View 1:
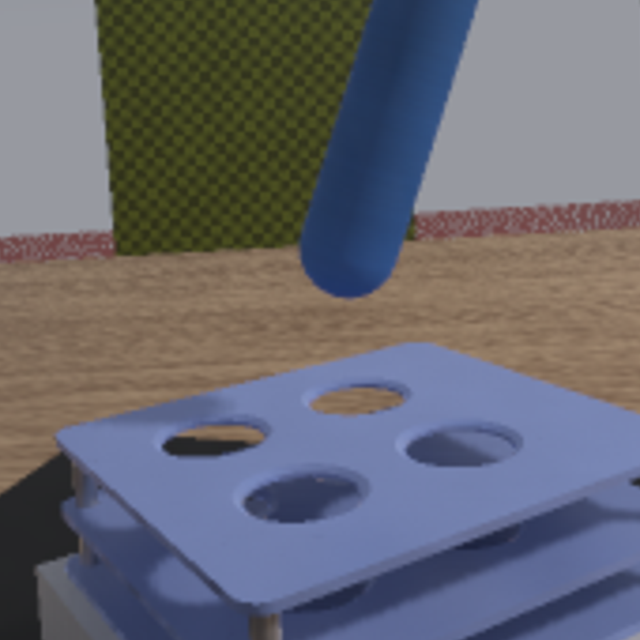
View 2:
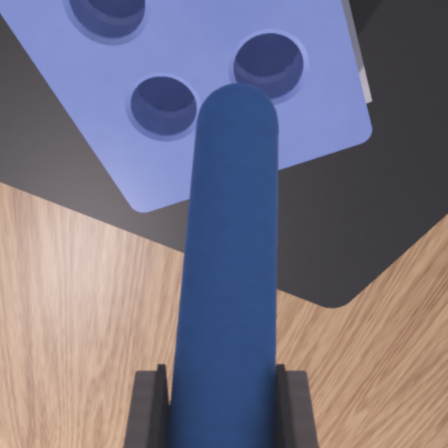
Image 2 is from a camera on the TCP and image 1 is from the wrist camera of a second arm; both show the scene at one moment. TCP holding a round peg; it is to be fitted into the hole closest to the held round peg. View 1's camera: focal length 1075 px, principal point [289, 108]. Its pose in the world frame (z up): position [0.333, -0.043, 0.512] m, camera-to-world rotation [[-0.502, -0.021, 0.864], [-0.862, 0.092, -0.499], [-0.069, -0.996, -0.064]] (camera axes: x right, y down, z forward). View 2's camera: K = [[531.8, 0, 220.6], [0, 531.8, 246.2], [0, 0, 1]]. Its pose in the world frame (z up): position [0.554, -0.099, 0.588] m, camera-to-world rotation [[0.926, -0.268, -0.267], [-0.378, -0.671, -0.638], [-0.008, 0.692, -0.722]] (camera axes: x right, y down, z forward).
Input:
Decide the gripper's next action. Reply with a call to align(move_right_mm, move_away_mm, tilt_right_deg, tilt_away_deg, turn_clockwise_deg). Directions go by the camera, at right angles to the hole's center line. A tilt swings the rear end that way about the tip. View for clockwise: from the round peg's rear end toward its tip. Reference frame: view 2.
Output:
align(9.1, 6.4, 5, -20, 0)
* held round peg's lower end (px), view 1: [334, 294]
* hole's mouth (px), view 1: [356, 395]
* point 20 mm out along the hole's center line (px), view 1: [350, 310]
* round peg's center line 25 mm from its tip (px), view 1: [367, 185]
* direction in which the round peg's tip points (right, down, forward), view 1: [-0.29, 0.95, 0.06]
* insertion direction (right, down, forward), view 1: [0.07, 1.00, 0.06]
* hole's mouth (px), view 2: [268, 69]
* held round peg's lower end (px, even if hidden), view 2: [239, 94]
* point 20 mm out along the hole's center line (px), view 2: [272, 100]
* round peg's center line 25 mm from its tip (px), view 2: [235, 171]
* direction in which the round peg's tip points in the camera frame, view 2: [0.06, -0.90, 0.43]
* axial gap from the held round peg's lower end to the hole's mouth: 26.4 mm
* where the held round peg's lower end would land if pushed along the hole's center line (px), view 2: [237, 53]
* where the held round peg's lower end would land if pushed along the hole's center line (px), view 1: [342, 412]

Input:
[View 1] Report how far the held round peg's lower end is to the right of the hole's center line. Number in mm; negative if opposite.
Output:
-3.5
